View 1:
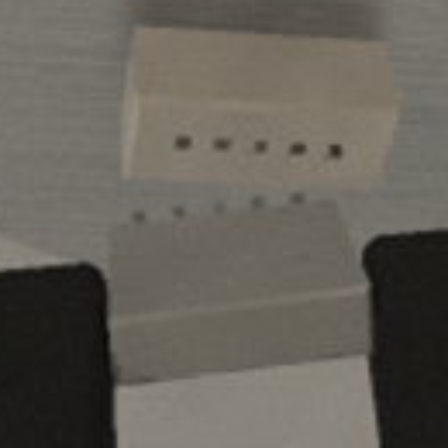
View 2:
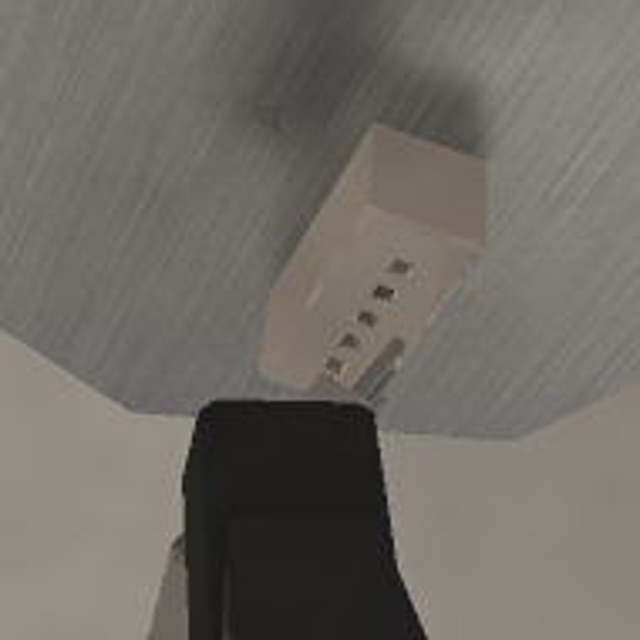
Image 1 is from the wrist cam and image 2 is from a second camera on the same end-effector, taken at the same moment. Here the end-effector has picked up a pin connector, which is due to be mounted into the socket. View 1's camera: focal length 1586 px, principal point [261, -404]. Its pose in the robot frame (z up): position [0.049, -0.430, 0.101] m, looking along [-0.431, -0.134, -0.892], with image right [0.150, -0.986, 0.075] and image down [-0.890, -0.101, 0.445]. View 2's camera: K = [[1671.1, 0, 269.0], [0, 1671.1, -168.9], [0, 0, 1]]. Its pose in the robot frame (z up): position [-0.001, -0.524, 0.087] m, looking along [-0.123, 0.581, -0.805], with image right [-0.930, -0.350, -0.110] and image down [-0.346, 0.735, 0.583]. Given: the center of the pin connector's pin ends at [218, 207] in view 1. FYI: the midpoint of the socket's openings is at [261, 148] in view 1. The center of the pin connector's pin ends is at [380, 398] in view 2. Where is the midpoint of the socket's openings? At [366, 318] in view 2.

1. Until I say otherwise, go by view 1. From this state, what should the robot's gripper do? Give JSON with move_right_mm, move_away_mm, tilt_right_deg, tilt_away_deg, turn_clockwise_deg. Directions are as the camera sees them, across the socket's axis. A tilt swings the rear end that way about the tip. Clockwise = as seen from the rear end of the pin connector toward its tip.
{"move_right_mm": 3.1, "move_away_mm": -1.6, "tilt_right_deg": -3, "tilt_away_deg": 29, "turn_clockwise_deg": 11}
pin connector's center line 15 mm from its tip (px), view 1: [236, 300]
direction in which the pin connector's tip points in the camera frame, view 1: [-0.09, 0.05, 0.99]
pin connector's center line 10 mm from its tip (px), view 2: [285, 513]
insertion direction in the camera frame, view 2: [0.11, -0.58, 0.80]
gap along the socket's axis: 3 mm
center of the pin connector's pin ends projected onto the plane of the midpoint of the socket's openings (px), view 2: [383, 355]
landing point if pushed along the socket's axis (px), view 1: [216, 170]
